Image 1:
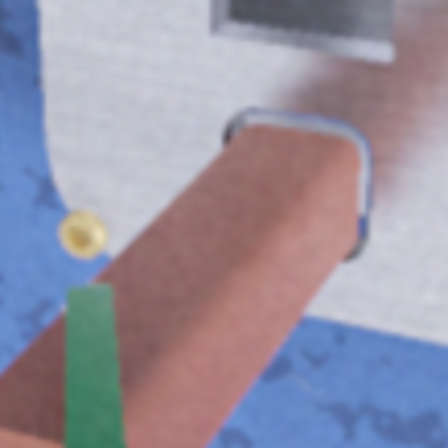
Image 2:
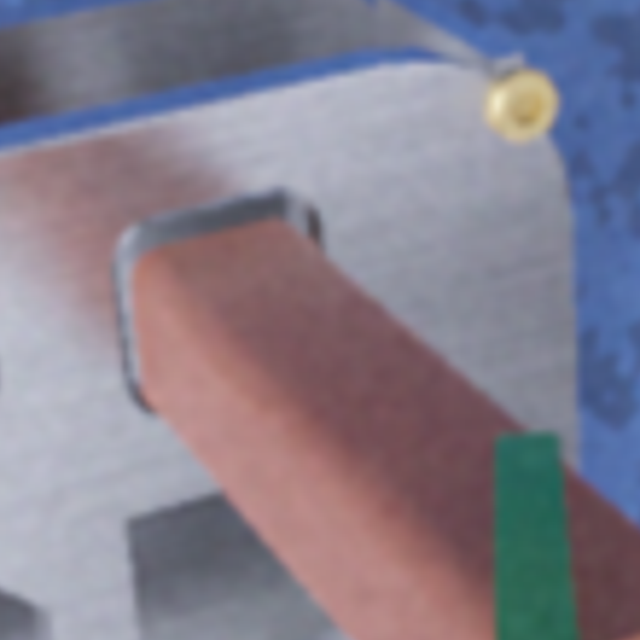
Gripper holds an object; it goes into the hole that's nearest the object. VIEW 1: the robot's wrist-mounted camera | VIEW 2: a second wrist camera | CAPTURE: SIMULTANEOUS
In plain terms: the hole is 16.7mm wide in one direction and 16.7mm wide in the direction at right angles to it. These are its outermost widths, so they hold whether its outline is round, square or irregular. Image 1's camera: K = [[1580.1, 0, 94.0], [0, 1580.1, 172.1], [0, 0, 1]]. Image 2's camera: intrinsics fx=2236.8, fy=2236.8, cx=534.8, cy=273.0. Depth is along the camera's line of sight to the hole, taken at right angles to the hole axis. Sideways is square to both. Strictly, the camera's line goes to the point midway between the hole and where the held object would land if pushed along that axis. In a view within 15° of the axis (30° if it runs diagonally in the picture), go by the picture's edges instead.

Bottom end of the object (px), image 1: [297, 187]
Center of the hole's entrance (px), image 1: [295, 186]
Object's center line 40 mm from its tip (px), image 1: [154, 355]
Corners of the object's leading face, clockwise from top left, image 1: [238, 118], [362, 139], [356, 256], [237, 232]
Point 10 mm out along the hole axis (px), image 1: [264, 222]
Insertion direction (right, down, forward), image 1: [0.45, -0.40, 0.80]
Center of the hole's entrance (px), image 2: [224, 303]
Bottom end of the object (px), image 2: [222, 315]
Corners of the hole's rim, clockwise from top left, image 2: [116, 234], [309, 188], [324, 367], [139, 418]
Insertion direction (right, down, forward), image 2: [-0.49, -0.36, 0.79]
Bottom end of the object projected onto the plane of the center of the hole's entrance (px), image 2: [217, 310]
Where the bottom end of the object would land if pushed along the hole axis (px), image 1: [300, 183]
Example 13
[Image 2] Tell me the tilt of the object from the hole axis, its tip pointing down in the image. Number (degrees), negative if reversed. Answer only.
0
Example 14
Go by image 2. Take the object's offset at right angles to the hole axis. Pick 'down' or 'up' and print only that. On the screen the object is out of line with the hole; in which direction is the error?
down
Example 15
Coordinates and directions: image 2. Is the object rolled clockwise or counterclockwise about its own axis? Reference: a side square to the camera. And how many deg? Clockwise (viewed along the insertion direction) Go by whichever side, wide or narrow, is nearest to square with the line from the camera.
Clockwise, 34 degrees
